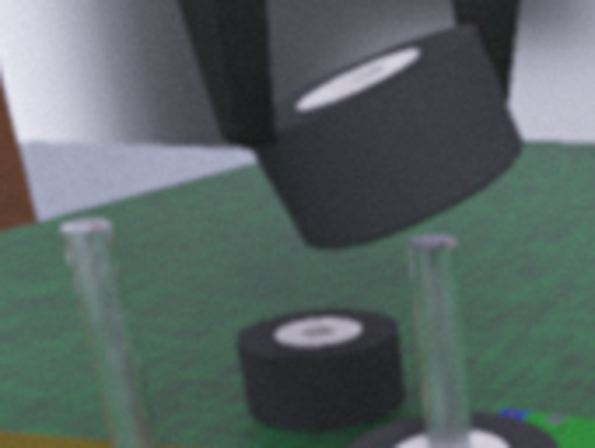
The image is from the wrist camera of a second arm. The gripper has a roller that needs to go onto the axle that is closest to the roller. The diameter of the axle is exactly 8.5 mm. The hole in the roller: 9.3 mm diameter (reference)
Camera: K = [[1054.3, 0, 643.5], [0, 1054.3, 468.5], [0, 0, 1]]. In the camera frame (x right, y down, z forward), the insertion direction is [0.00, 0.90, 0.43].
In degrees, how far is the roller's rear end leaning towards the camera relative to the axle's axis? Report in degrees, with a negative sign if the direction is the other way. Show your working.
If it were straight, the roller would be seen about 80° from end-on
It's seen about 77° from end-on
Its rear end leans 80 - 77 = 3° nearer to the camera, so its bottom points further from the camera
=> 3

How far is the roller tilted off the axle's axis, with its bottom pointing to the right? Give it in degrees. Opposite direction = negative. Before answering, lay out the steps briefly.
Bottom at (415, 192)
20 mm back along its center line: (359, 80)
If it were straight, that would be at (404, 69)
The difference has a component of 45.9 px to the left
At about 6.22 px/mm, that's 45.9 / 6.22 = 7.4 mm
Its rear end leans asin(7.4 / 20) = 22° that way, so its bottom points to the right
=> 22
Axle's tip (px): (431, 239)
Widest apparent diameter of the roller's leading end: 241 px
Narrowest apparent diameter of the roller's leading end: 58 px
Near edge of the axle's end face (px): (431, 243)
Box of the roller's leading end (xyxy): [306, 137, 525, 252]
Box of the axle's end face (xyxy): [410, 234, 451, 243]
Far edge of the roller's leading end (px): (411, 165)
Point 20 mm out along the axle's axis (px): (420, 119)
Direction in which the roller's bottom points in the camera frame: [0.35, 0.78, 0.52]
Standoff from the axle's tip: 7.7 mm
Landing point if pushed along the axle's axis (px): (419, 236)
